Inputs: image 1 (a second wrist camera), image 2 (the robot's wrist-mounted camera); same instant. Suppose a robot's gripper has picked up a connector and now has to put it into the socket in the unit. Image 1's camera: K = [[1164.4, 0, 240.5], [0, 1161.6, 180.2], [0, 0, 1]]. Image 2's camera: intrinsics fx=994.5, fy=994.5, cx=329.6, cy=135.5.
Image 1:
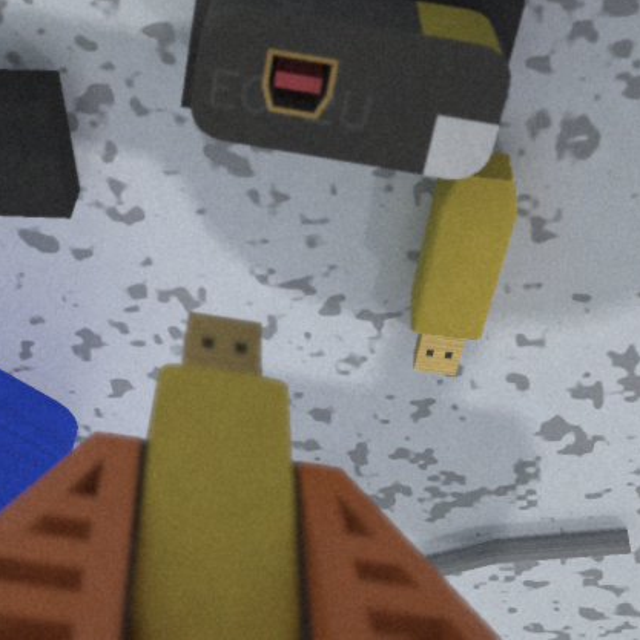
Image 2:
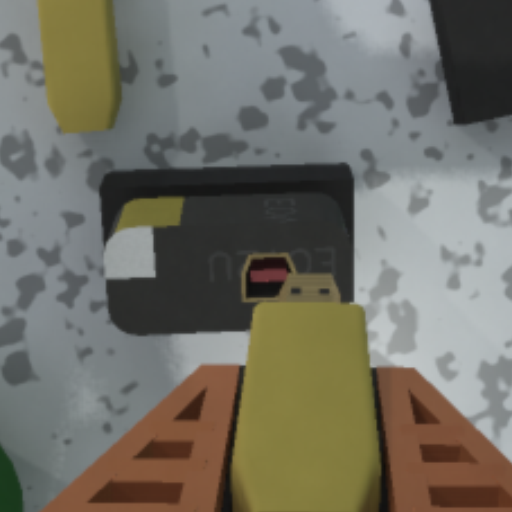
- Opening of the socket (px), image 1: (298, 84)
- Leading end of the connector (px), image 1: (219, 342)
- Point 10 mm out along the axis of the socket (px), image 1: (295, 112)
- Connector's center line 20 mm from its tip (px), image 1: (214, 462)
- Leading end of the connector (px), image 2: (309, 298)
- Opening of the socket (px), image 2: (269, 277)
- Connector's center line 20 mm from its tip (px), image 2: (308, 374)
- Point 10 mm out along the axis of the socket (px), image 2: (270, 301)
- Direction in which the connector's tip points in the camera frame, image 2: [-0.01, -0.27, 0.96]
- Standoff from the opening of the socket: 42.4 mm
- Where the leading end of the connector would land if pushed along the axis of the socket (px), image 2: (294, 193)
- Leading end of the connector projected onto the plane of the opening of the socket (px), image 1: (247, 177)
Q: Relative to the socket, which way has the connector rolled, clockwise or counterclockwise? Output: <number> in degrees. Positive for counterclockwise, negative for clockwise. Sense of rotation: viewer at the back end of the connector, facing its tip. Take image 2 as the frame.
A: -2
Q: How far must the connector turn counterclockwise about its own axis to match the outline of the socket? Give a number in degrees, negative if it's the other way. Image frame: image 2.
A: 2
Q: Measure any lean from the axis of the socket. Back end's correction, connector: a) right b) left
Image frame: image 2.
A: a
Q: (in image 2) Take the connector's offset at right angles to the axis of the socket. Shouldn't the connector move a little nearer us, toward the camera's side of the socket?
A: No
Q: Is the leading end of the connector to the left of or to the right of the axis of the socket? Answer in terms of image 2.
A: Right
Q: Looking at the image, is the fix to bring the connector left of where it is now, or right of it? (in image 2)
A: The fix is to bring it left.
